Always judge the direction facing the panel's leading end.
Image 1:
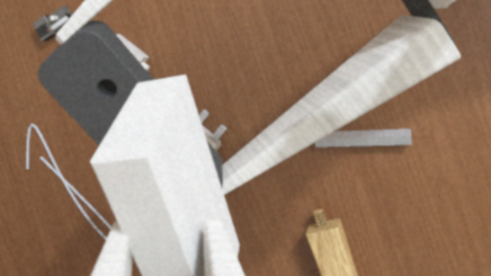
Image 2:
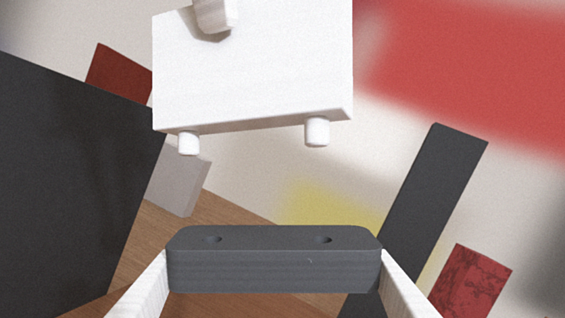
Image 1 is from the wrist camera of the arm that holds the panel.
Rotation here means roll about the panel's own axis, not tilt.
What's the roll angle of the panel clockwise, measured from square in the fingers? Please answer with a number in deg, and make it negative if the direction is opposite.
17
